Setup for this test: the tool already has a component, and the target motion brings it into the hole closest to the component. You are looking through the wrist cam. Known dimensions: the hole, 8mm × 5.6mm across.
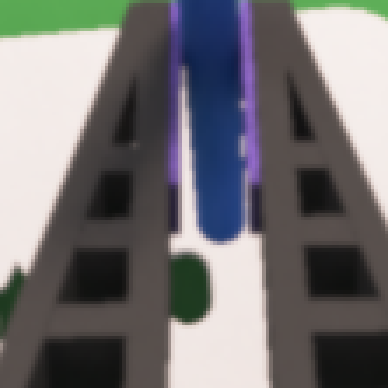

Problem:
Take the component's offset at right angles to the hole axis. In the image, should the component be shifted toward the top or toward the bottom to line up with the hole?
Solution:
Toward the bottom
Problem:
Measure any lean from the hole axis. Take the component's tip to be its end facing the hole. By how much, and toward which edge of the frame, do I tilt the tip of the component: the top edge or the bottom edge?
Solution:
13° toward the top edge
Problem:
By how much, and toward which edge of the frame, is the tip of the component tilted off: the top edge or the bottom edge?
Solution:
13° toward the bottom edge
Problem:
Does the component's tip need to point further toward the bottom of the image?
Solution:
No
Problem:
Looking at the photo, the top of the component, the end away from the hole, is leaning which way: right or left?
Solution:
left
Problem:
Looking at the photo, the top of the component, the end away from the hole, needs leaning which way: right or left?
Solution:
right
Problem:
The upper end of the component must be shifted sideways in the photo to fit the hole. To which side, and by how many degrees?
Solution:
Right, 4°
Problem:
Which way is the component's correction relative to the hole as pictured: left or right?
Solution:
Left
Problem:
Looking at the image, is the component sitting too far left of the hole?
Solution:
No
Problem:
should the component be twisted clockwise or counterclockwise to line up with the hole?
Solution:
counterclockwise
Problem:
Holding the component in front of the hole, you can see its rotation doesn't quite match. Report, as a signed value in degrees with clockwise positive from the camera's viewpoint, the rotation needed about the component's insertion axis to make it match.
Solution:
-5 degrees
